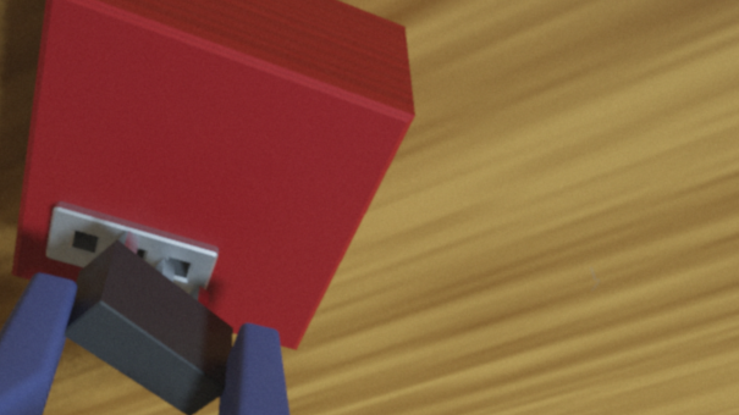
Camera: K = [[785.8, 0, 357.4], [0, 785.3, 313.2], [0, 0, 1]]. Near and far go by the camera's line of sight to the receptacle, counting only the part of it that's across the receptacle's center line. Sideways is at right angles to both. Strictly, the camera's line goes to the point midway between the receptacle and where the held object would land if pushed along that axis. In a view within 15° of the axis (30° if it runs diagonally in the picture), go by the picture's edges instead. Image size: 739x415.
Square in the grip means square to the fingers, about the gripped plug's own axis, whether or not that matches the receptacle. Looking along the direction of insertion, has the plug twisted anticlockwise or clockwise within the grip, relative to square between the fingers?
clockwise

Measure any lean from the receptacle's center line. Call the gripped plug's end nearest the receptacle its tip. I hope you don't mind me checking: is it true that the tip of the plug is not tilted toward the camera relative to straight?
Yes

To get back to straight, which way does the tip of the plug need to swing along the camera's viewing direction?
Toward the camera

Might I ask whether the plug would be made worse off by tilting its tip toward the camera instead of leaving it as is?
No

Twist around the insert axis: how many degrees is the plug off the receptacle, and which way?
29°, clockwise

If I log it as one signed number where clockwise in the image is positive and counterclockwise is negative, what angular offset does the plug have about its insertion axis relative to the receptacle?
29°

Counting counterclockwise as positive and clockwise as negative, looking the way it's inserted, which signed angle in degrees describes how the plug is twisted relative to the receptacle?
-29°

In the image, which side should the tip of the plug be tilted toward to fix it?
Right

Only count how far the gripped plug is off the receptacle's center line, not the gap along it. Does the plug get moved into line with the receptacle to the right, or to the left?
left

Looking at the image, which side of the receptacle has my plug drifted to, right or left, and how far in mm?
Right, 5.9 mm

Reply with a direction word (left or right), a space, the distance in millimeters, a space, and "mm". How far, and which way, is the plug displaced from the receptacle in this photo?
right 5.9 mm
